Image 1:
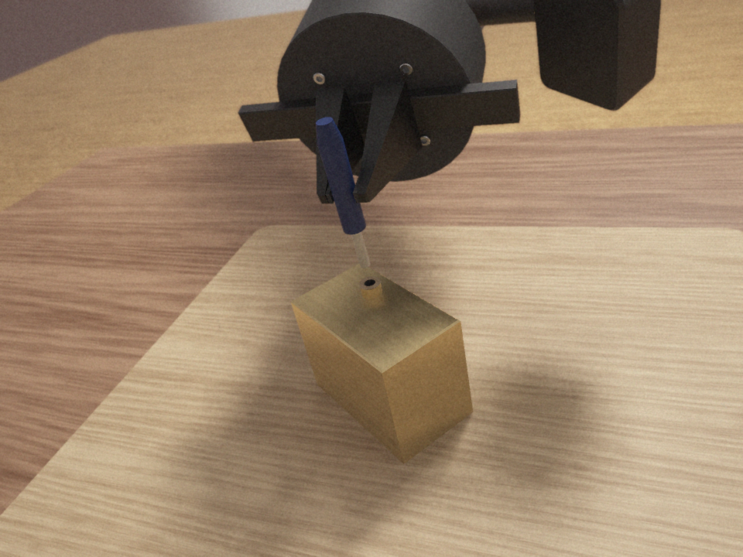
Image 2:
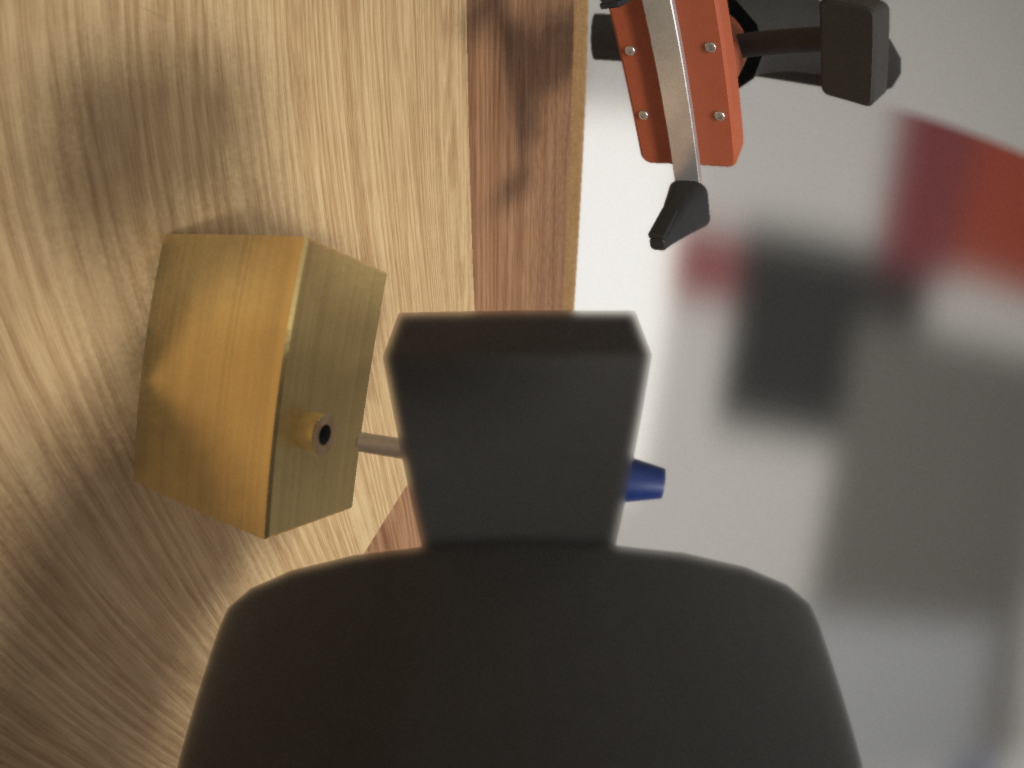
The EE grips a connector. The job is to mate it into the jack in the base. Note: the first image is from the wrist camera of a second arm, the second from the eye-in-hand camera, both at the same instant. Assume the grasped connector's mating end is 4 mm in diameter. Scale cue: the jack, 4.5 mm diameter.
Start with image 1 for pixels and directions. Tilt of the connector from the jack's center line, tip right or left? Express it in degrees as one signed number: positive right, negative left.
2
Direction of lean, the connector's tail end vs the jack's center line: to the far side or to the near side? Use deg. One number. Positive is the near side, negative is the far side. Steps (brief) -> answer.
If it were straight, the connector would be seen about 58° from end-on
It's seen about 53° from end-on
Its tail end leans 58 - 53 = 5° to the near side, so its tip points to the far side
Final answer: 5
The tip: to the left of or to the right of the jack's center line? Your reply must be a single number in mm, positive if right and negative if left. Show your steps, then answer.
Tip at (365,266), jack at (369,282)
Gap along the axis ≈ 8.2 mm
Pushed straight in, it lands at (369,283)
Its miss has a component of 0.4 px left
Scale that way ≈ 2.6 px/mm
Offset = 0.4 / 2.6 = 0.2 mm
Final answer: -0.2
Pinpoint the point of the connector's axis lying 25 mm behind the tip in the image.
(349,211)
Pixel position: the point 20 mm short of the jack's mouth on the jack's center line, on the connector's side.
(359,238)
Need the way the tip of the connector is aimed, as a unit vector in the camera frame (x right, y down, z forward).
[0.21, 0.76, 0.62]
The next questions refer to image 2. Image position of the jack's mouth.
(324,434)
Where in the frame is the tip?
(358,441)
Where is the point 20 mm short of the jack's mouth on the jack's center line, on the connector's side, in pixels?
(409,456)
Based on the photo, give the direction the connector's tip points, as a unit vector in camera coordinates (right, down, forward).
[-0.98, -0.11, 0.17]
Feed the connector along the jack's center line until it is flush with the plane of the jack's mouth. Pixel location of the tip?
(325,433)
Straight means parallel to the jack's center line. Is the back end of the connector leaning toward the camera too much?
No
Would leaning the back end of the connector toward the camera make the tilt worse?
No
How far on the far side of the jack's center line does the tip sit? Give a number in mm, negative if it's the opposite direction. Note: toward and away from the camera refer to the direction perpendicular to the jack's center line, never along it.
0.3
